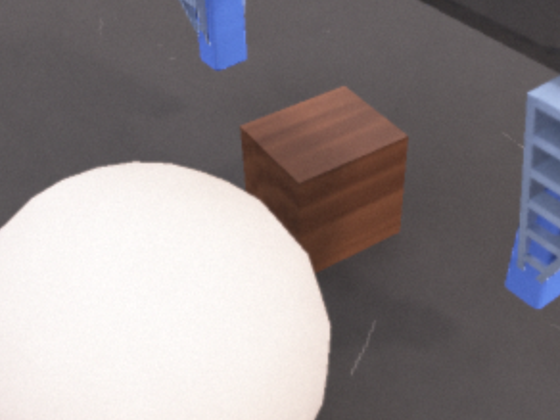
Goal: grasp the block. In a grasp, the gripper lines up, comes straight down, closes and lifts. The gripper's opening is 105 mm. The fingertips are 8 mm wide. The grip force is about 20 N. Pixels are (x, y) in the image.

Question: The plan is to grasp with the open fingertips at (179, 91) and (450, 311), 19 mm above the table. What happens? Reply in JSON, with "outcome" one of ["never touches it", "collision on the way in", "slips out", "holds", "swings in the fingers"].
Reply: {"outcome": "holds"}
